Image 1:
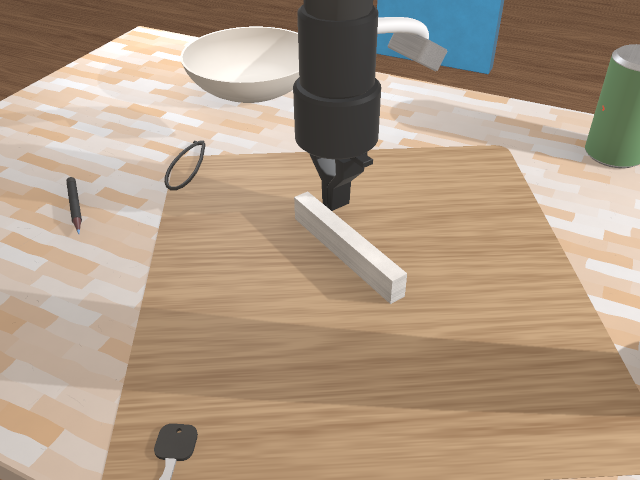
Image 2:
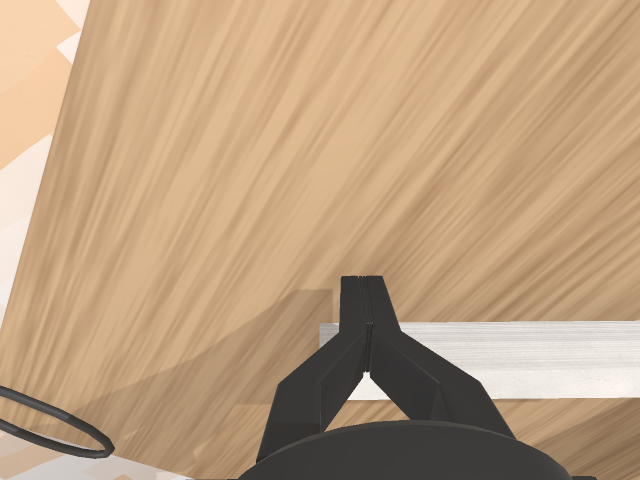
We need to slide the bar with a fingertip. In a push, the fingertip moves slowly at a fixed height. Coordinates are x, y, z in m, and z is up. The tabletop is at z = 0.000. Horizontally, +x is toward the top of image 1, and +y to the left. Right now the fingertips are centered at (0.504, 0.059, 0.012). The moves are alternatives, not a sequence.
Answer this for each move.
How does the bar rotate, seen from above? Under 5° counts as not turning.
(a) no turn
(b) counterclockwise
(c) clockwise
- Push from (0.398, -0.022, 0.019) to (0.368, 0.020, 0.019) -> c
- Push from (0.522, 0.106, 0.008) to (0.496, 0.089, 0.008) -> a
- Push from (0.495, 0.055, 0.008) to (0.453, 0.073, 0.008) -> b
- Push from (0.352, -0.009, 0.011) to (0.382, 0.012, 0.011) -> a
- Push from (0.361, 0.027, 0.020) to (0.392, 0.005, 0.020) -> b
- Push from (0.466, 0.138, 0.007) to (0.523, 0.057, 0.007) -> c
